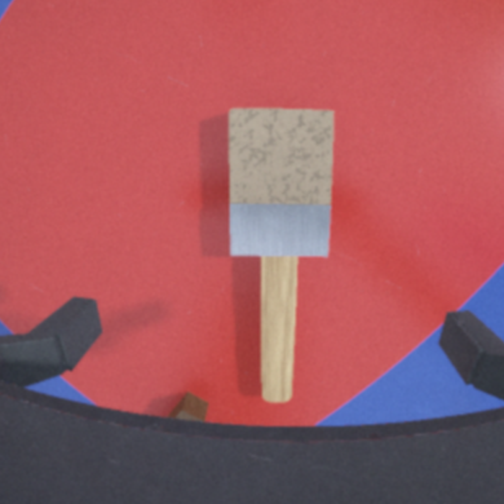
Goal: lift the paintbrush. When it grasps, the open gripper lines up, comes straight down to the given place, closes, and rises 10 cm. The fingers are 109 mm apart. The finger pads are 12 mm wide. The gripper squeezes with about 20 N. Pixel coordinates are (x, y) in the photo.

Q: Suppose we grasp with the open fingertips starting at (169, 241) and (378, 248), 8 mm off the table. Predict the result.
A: It's held firmly, and lifts cleanly.
